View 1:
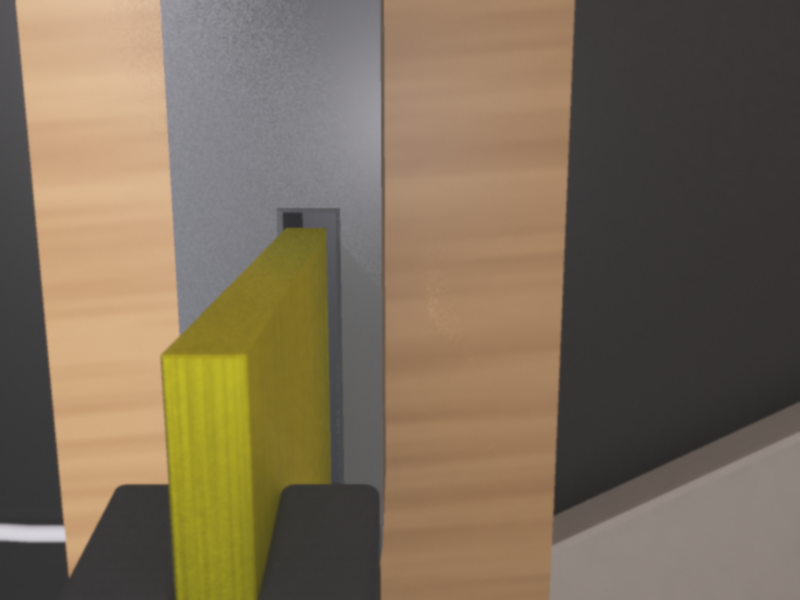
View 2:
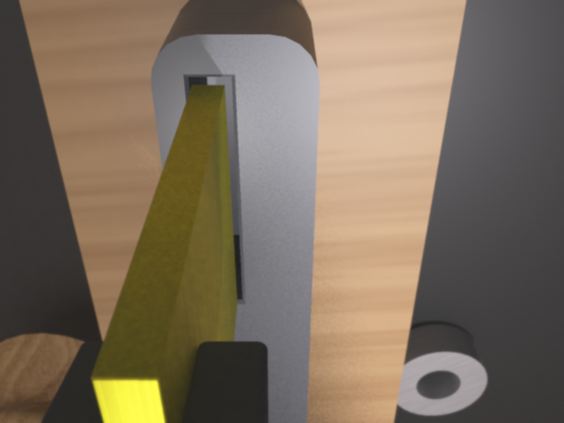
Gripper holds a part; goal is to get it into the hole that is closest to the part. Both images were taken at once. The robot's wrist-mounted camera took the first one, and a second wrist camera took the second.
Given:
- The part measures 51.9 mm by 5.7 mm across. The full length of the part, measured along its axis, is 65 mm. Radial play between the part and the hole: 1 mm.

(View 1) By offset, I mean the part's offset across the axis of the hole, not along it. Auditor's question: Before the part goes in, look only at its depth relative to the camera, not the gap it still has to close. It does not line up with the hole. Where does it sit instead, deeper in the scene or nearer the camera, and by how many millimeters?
Deeper in the scene, 1 mm
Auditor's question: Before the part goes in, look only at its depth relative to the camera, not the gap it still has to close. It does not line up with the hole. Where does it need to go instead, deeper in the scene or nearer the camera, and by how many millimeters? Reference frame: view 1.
Nearer the camera, 1 mm
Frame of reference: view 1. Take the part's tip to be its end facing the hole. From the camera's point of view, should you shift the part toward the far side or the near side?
The near side
